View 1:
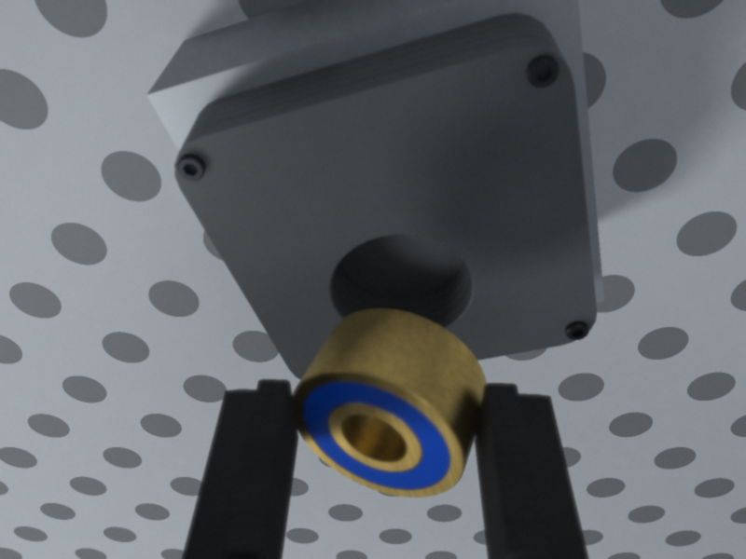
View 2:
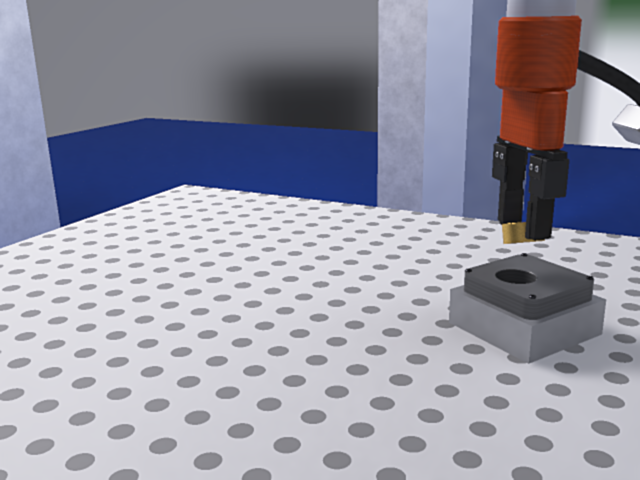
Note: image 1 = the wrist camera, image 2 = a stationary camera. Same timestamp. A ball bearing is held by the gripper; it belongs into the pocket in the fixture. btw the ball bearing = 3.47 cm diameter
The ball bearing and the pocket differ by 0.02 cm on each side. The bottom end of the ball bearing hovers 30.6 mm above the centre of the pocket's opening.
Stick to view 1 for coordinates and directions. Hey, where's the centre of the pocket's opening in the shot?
(401, 291)

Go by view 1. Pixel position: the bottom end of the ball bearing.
(404, 374)

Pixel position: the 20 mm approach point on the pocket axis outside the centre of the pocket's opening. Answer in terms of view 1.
(402, 351)

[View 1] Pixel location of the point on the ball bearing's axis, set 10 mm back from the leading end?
(387, 410)

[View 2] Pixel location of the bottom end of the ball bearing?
(523, 242)

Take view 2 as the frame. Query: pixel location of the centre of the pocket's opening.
(516, 276)

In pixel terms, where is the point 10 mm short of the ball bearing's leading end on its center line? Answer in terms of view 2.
(522, 231)

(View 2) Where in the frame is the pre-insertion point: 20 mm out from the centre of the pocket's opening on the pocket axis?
(517, 254)

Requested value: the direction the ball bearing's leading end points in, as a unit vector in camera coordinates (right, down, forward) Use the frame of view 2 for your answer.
[0.08, 1.00, -0.02]

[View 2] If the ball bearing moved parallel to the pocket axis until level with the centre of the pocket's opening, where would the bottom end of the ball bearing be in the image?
(521, 275)

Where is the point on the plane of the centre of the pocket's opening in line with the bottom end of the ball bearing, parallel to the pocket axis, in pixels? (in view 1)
(402, 276)

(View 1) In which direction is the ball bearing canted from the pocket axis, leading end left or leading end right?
Right

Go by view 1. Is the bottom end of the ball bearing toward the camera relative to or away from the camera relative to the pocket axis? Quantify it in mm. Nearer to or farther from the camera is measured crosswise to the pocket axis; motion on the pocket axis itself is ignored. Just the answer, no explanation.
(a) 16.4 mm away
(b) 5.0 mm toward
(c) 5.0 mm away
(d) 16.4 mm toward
b

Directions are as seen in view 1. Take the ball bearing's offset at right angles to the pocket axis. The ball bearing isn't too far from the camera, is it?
No, it isn't.

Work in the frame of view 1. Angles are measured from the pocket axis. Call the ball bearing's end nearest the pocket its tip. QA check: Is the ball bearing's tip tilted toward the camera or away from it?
The tip is tilted 3° away from the camera.

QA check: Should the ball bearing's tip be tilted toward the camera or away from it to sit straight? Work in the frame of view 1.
The tip should be tilted 3° toward the camera.

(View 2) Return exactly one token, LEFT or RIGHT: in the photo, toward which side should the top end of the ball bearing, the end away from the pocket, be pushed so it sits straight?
RIGHT
